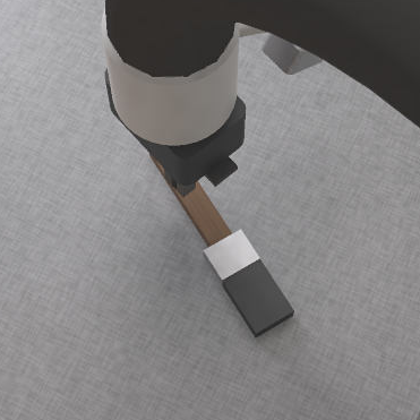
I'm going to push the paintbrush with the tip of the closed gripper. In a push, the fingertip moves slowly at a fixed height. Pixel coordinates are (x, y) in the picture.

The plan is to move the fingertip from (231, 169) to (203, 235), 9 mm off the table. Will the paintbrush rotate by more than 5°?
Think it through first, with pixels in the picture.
In the picture, it goes mostly down.
The center of mass is at (220, 240).
The push's line passes left of the center of mass.
Pushing down, left of the center of mass, turns it counterclockwise.
Answer: Yes
